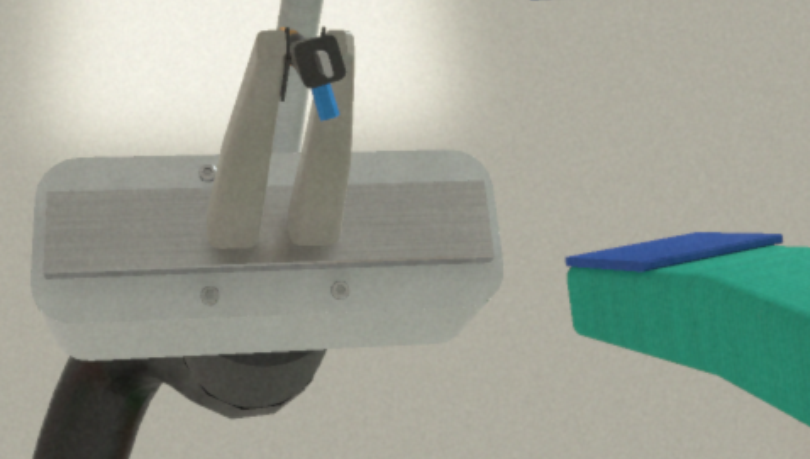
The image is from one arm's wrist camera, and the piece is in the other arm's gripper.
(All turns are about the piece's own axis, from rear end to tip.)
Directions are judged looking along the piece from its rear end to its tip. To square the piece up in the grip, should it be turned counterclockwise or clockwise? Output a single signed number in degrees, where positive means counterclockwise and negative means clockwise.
17
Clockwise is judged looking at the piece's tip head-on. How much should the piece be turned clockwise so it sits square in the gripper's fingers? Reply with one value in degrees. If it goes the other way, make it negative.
17
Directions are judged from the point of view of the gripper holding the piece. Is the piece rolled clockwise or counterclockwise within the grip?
Clockwise
